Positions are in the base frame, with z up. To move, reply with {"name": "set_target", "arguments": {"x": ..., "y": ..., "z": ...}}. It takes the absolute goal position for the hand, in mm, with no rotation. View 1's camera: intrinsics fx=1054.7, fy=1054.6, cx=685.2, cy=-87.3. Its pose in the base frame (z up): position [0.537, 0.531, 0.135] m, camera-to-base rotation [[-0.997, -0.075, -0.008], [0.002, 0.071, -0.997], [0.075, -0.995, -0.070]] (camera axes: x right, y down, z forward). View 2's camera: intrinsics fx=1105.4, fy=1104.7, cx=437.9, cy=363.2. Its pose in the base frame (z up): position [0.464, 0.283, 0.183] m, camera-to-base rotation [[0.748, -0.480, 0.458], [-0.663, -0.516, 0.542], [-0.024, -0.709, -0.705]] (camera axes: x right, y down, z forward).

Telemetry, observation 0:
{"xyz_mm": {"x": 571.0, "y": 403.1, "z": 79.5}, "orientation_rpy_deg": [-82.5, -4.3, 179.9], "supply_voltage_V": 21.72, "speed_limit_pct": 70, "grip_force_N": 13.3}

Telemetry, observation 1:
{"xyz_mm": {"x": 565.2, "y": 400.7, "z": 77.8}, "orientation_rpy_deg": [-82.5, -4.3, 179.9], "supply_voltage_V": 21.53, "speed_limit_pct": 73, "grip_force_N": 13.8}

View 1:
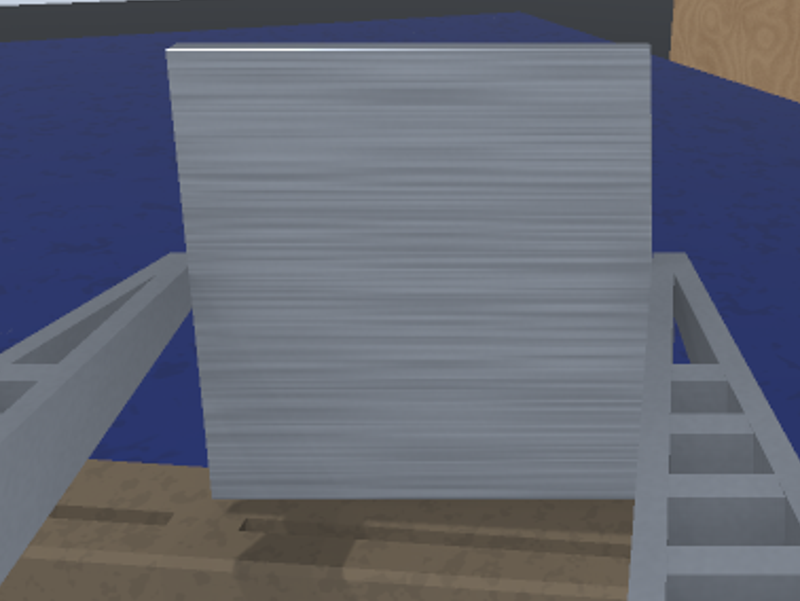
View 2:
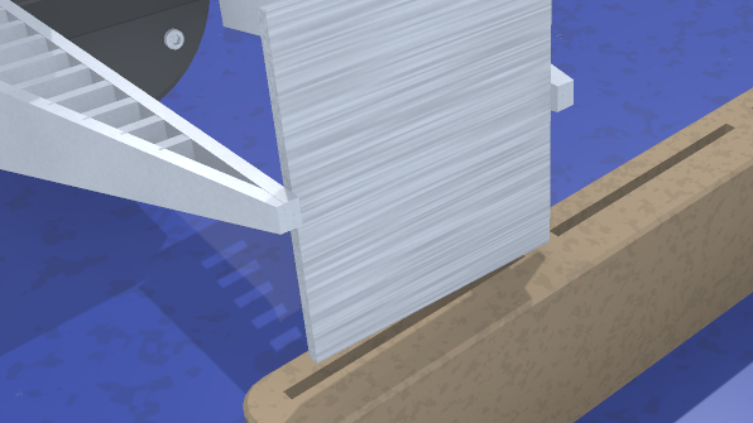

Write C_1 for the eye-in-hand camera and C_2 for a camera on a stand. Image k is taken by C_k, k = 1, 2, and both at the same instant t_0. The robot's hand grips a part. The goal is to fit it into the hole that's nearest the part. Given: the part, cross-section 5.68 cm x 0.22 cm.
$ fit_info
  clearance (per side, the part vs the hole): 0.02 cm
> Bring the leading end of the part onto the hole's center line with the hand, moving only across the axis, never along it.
{"name": "set_target", "arguments": {"x": 560.5, "y": 402.9, "z": 77.8}}
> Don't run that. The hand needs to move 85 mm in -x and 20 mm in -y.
{"name": "set_target", "arguments": {"x": 480.2, "y": 380.7, "z": 77.8}}
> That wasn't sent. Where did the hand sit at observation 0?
{"x": 571.0, "y": 403.1, "z": 79.5}
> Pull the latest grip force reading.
13.8 N
